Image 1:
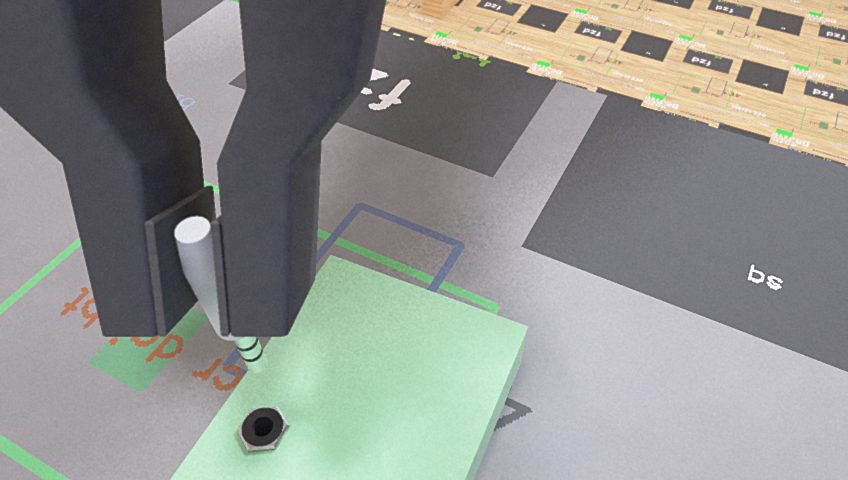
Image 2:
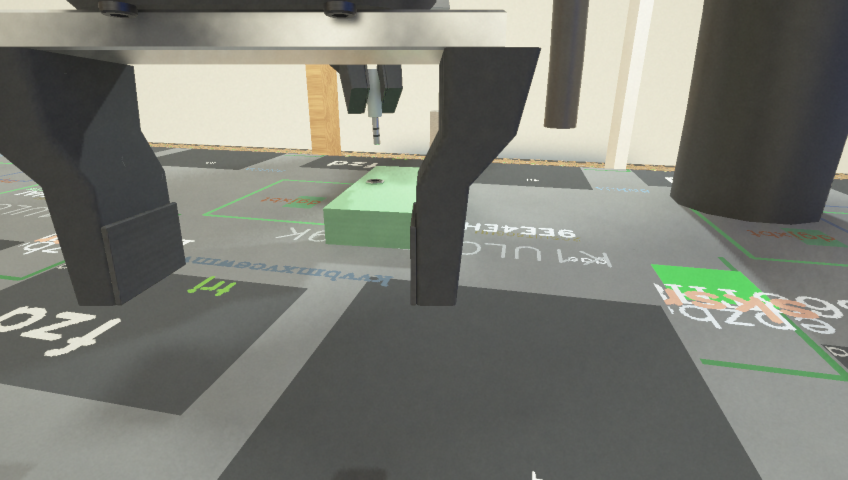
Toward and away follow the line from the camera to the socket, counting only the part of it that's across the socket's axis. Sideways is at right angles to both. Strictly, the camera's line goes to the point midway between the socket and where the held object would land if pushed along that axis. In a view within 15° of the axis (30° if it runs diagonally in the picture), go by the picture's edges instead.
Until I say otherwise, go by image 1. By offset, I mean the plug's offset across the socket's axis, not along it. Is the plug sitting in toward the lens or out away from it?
out
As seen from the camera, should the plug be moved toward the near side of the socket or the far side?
near
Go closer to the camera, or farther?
Closer.
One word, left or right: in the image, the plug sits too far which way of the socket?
right
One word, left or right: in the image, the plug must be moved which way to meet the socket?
left
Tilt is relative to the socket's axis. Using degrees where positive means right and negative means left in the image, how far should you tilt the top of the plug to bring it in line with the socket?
3°
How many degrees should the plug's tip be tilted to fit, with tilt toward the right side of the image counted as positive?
-3°
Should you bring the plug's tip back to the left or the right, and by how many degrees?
The left, 3°
